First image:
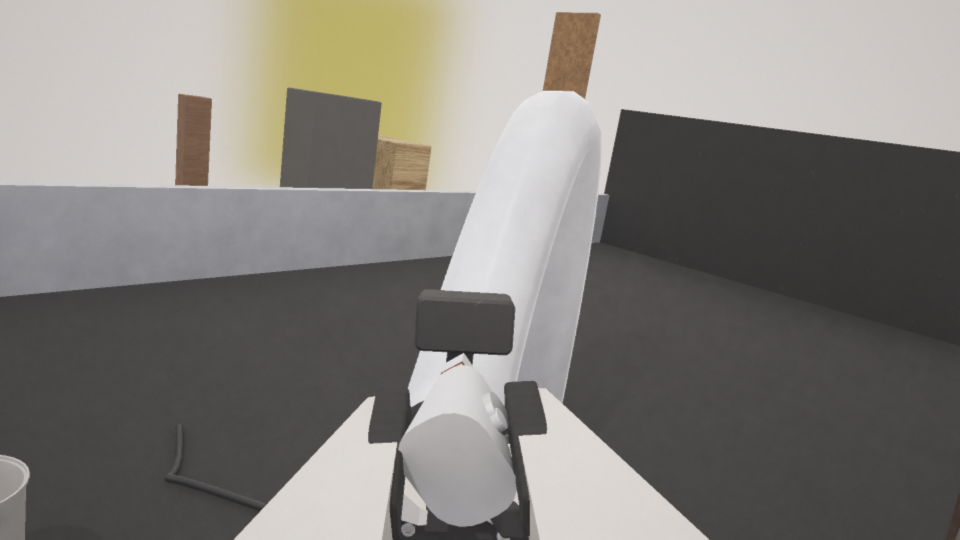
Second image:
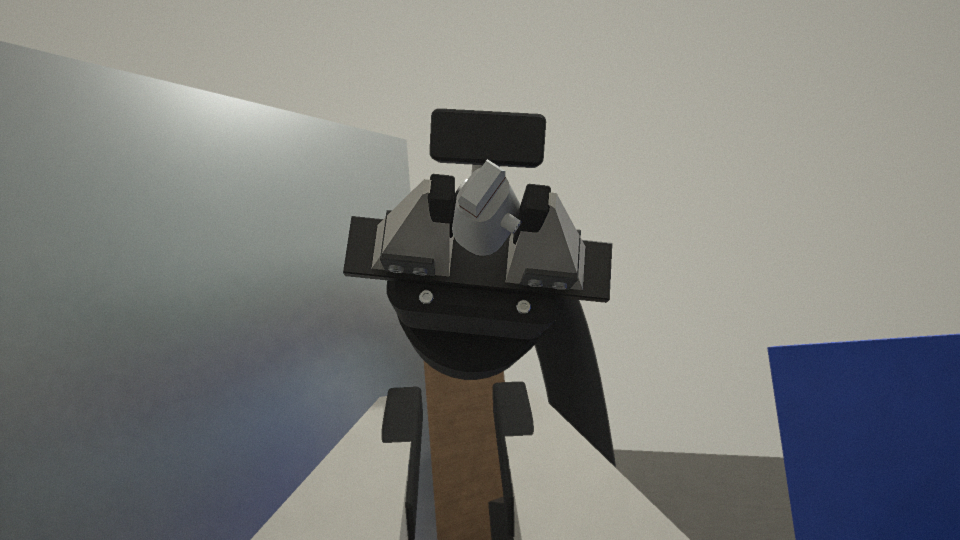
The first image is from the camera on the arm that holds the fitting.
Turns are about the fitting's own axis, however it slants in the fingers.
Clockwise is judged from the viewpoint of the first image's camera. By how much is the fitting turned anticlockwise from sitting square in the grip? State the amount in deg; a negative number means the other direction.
29

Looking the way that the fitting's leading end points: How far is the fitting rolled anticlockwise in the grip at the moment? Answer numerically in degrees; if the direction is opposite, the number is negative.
29

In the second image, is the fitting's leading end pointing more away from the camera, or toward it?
toward

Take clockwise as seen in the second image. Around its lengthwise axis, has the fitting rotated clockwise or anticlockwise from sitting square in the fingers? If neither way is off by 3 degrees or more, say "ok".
clockwise

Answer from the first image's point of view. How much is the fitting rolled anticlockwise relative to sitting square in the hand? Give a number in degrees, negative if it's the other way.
29
